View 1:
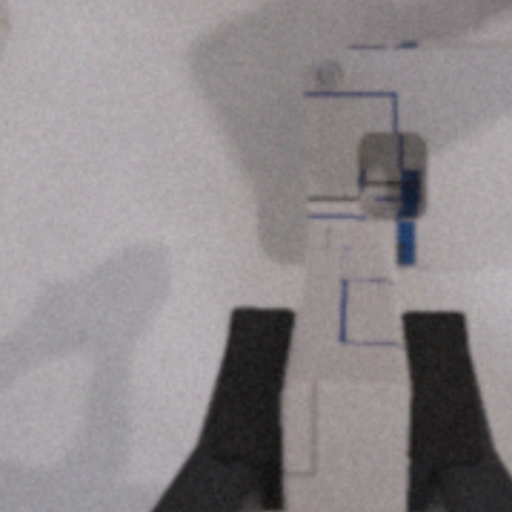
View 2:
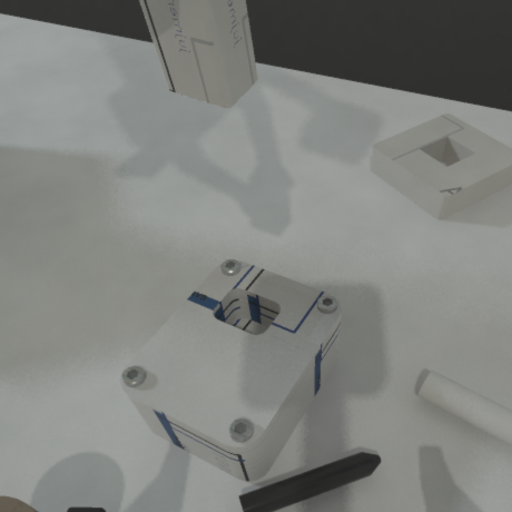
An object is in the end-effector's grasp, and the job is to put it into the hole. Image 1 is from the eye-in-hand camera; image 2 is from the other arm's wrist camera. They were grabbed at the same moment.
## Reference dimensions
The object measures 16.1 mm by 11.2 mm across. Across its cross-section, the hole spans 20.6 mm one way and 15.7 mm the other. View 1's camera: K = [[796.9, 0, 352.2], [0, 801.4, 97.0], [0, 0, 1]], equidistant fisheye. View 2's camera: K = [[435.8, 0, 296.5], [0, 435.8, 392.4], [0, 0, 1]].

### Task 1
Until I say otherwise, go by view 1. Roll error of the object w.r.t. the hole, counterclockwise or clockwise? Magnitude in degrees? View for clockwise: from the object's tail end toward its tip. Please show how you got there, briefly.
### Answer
Across its tip, its midline runs from [313, 276] to [384, 278]
Matched to the hole, that would run from [313, 278] to [384, 277]
So it's rolled about 2° clockwise
=> Clockwise, 2°
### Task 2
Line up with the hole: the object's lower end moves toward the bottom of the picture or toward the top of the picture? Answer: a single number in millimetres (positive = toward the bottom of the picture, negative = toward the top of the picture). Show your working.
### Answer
Tip at [349, 277], hole at [392, 177]
Gap along the axis ≈ 67.3 mm
Pushed straight in, it lands at [391, 170]
Its miss has a component of 6.9 px toward the top of the picture
Scale that way ≈ 4.34 px/mm
Offset = 6.9 / 4.34 = 1.6 mm
=> 1.6
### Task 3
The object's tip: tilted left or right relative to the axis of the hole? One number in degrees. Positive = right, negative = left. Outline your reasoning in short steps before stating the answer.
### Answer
Tip at [349, 277]
30 mm back along its center line: [347, 373]
If it were straight, that would be at [309, 374]
The difference has a component of 37.2 px right
At about 9.1 px/mm, that's 37.2 / 9.1 = 4.1 mm
Its tail end leans asin(4.1 / 30) = 8° that way, so its tip points left
=> -8
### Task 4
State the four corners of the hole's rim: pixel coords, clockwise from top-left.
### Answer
[357, 131], [427, 132], [427, 221], [358, 220]
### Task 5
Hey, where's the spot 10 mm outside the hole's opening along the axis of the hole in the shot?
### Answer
[388, 188]
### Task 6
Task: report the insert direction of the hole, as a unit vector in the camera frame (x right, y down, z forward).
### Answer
[0.14, -0.14, 0.98]
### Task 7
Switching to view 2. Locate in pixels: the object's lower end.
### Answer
[213, 85]
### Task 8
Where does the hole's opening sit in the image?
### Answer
[246, 310]
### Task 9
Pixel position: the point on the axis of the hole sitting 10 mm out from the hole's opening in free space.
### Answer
[243, 288]
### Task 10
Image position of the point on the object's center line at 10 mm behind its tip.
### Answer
[199, 28]
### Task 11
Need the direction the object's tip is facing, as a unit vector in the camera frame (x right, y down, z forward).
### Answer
[0.08, 0.42, 0.90]
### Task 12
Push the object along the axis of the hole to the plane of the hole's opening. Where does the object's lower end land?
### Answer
[251, 311]
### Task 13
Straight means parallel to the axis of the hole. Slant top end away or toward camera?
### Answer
away
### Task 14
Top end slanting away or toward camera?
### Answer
toward
